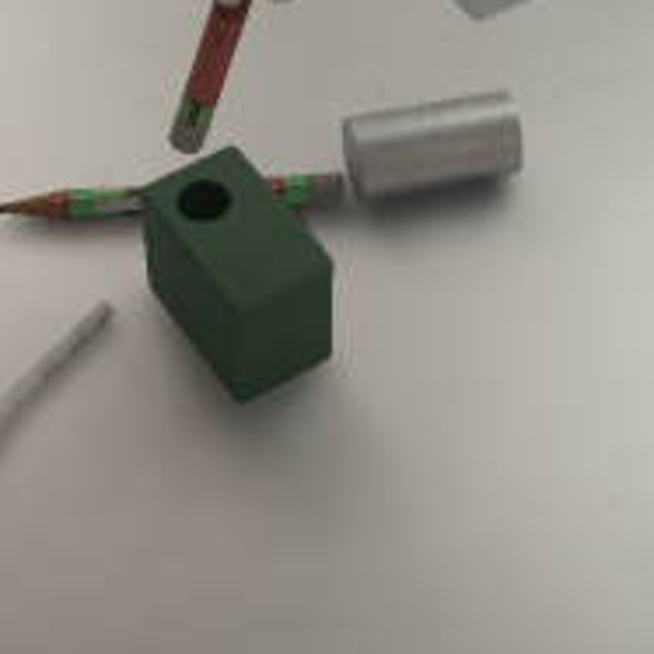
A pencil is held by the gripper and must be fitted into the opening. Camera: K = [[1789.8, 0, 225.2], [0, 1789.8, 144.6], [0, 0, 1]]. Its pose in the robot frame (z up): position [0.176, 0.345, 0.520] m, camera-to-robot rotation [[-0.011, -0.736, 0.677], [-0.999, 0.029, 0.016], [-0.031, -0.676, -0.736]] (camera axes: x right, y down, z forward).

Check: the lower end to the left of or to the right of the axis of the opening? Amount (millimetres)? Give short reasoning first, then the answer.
Lower end at (185, 143), opening at (203, 200)
Gap along the axis ≈ 25.1 mm
Pushed straight in, it lands at (189, 197)
Its miss has a component of 13.9 px left
Scale that way ≈ 3.21 px/mm
Offset = 13.9 / 3.21 = 4.3 mm
Final answer: Left, 4.3 mm
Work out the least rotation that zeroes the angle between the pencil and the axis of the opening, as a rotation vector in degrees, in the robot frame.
[-16, -2, 0]
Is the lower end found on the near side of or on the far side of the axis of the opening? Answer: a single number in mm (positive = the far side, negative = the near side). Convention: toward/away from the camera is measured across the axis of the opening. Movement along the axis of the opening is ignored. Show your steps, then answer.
Lower end at (185, 143), opening at (203, 200)
Gap along the axis ≈ 25.1 mm
Pushed straight in, it lands at (189, 197)
Its miss has a component of 4.0 px to the far side
Scale that way ≈ 2.42 px/mm
Offset = 4.0 / 2.42 = 1.7 mm
Final answer: 1.7
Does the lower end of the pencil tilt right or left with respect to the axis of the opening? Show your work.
Lower end at (185, 143)
50 mm back along its center line: (225, 22)
If it were straight, that would be at (176, 22)
The difference has a component of 48.6 px right
At about 3.55 px/mm, that's 48.6 / 3.55 = 13.7 mm
Its top leans asin(13.7 / 50) = 16° that way, so its lower end points left
Final answer: Left
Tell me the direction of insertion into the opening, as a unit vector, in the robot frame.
[0.00, 0.00, -1.00]
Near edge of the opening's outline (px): (204, 221)
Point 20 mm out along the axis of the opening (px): (200, 157)
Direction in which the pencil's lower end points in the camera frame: [-0.24, 0.68, 0.69]
